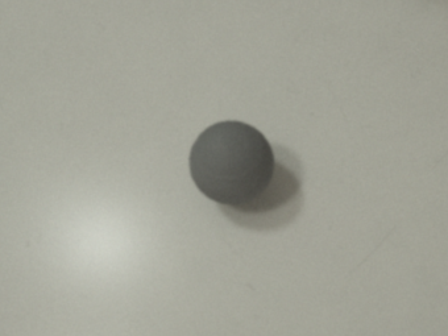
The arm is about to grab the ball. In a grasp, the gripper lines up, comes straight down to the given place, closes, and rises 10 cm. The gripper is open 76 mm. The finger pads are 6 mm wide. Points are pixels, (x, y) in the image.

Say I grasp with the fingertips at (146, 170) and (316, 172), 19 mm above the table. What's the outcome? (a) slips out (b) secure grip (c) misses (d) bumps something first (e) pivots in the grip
b
